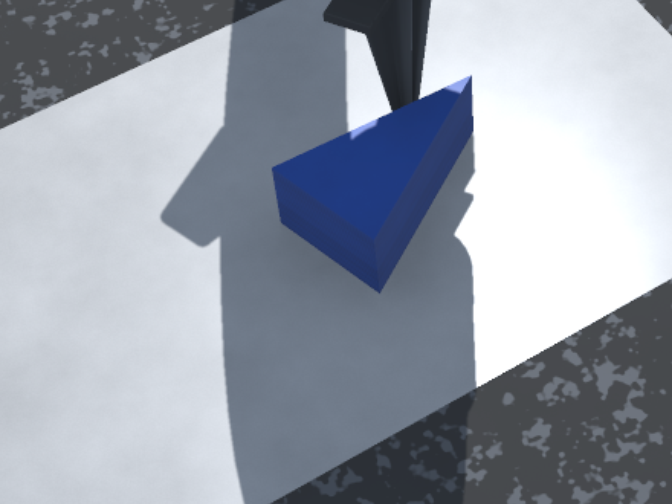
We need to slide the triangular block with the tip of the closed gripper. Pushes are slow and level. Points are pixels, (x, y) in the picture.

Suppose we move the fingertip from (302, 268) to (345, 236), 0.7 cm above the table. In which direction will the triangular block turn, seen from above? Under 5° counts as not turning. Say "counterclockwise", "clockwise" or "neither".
neither
